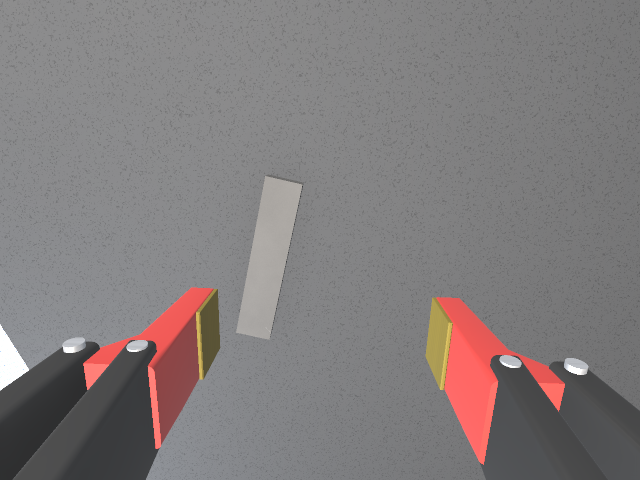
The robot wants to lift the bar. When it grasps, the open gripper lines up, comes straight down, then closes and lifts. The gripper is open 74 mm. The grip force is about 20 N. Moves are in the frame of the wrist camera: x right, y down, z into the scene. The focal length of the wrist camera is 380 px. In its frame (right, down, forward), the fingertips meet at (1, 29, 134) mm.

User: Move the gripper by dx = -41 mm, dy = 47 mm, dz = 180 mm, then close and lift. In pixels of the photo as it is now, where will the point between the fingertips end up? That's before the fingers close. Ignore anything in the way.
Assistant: (271, 332)

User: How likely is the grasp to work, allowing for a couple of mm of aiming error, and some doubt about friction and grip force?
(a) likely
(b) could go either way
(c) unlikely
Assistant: a
